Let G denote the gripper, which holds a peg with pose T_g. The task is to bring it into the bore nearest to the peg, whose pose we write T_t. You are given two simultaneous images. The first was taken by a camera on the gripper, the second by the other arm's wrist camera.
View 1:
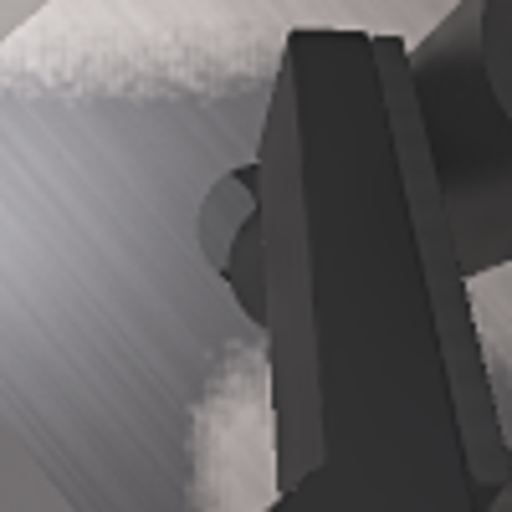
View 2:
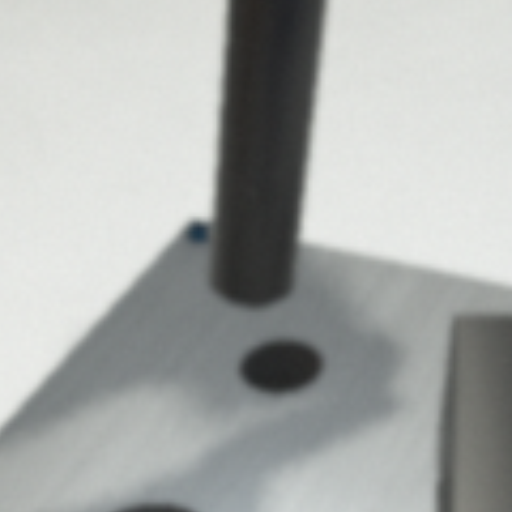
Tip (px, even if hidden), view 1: [295, 271]
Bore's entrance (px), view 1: [260, 227]
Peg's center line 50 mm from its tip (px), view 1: [425, 183]
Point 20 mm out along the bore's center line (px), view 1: [297, 232]
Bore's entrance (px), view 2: [281, 365]
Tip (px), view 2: [250, 291]
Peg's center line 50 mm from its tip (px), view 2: [276, 14]
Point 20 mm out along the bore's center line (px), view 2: [272, 279]
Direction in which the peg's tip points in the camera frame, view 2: [-0.10, 0.82, 0.57]
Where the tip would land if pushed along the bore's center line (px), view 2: [259, 373]
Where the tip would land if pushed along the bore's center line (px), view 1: [260, 262]
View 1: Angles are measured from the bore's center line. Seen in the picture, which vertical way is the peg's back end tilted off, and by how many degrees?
Up, 11°
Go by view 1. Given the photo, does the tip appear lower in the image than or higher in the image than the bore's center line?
Lower
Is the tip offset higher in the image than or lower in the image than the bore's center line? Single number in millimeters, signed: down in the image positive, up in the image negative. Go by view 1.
+4
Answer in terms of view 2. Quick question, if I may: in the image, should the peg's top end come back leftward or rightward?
It should come back 10° leftward.
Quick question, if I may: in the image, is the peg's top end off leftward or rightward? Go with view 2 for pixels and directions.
It is off 10° rightward.
